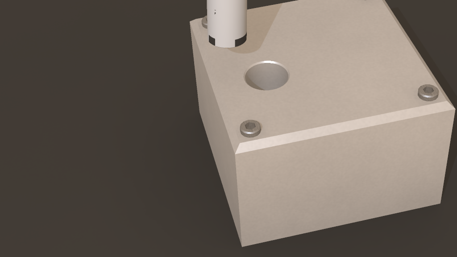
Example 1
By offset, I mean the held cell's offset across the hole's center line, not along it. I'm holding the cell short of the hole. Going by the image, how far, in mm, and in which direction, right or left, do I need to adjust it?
10 mm, right

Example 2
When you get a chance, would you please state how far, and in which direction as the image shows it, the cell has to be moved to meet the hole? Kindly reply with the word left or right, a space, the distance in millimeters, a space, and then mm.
right 10 mm

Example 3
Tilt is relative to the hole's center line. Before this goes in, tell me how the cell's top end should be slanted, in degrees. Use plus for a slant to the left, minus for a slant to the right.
+3°

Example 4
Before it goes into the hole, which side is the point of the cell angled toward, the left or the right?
It's angled toward the left.

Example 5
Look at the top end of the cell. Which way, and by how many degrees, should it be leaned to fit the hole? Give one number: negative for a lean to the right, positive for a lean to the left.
+3°

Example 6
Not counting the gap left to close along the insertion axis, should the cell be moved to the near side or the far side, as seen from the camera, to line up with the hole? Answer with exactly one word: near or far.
near

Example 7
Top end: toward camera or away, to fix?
toward
